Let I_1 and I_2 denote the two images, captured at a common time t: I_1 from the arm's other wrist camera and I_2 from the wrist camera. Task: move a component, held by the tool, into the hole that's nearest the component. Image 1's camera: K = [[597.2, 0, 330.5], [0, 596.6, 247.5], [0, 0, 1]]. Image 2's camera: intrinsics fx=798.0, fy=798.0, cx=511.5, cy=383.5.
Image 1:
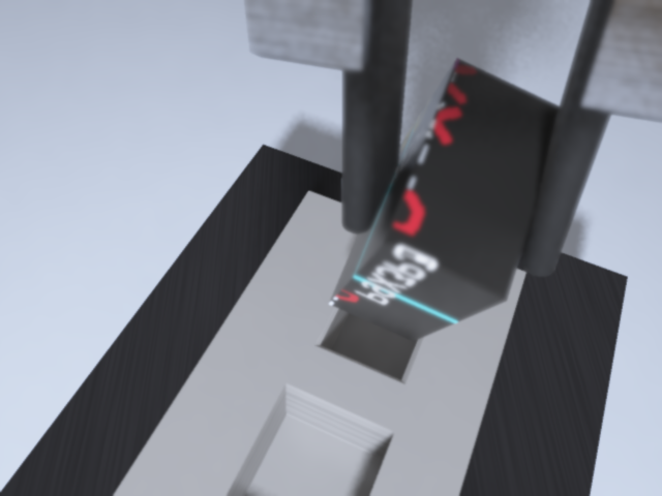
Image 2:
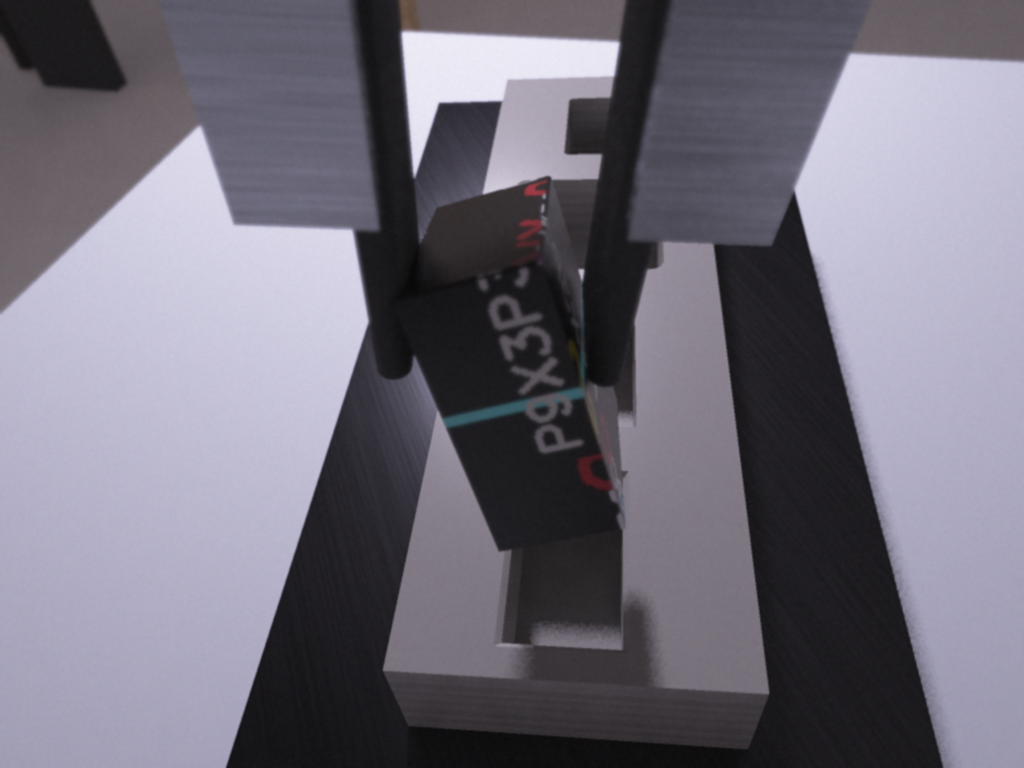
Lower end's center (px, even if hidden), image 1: [398, 251]
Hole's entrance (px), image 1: [387, 301]
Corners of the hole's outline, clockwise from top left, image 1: [375, 235], [448, 263], [402, 378], [320, 343]
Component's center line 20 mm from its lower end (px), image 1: [430, 220]
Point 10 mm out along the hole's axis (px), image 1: [393, 278]
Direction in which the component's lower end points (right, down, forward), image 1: [-0.18, 0.28, 0.94]
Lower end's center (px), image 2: [564, 470]
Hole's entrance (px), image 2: [566, 551]
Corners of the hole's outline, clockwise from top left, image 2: [519, 472], [623, 475], [623, 647], [500, 640]
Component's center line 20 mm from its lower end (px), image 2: [527, 365]
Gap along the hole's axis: 22.0 mm
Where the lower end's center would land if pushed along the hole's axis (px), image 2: [568, 544]
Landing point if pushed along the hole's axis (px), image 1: [384, 305]
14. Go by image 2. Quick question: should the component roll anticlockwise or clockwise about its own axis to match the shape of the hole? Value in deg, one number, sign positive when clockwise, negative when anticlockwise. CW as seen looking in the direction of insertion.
+4.2
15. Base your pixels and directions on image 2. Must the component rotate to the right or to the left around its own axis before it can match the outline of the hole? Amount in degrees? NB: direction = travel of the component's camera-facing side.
Left, 4.2°
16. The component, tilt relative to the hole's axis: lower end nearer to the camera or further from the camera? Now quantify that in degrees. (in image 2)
Nearer, 16.2°
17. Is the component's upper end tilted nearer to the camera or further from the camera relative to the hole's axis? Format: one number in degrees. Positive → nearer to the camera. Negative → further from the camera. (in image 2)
-16.2
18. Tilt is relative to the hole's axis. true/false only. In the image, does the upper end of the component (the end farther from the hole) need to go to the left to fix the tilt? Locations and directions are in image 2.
false
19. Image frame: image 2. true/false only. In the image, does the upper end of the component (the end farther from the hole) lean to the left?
true
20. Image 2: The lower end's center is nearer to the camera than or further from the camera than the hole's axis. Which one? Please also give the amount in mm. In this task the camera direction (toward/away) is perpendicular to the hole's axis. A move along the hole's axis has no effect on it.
Further, 1.4 mm
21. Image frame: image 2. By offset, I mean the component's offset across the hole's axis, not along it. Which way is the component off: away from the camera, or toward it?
away
